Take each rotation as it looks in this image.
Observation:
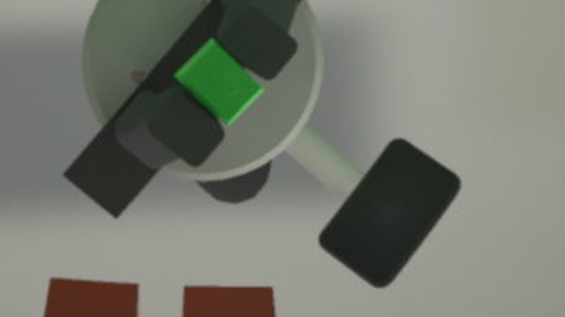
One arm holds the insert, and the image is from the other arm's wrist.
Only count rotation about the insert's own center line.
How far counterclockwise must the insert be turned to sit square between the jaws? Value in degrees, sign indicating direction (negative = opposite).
5
